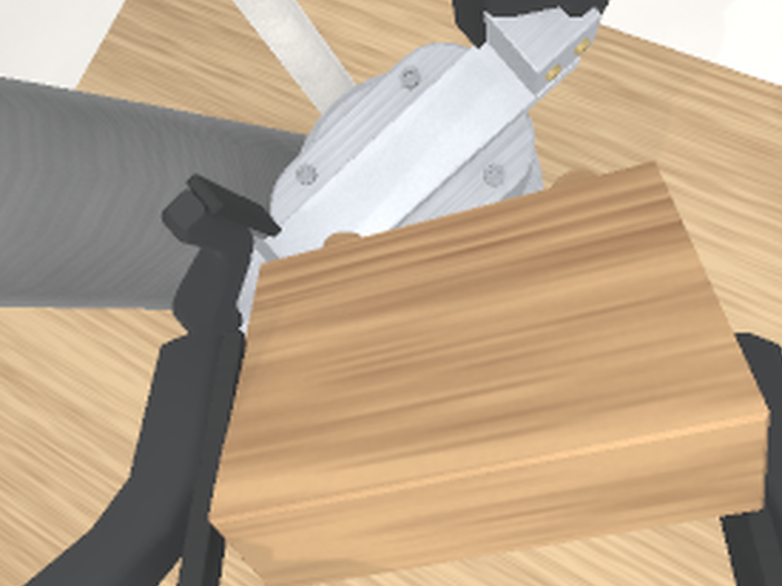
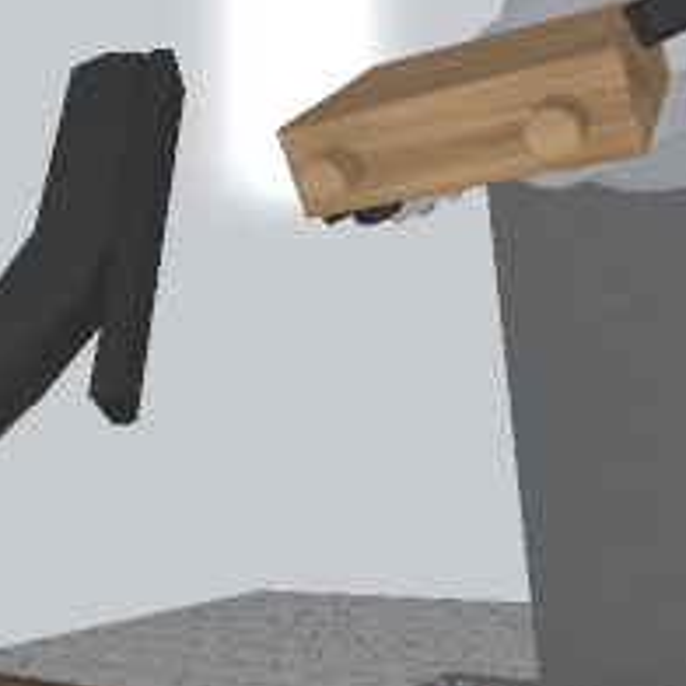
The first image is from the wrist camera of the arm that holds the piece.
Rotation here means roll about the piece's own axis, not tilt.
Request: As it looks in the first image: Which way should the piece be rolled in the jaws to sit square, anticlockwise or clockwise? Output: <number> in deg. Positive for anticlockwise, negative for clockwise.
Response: -17

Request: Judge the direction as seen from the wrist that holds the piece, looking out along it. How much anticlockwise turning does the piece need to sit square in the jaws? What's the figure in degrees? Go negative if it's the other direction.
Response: -17

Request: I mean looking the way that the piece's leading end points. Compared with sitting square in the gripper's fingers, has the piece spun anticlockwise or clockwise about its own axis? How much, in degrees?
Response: anticlockwise, 17 degrees

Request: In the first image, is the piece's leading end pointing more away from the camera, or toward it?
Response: away
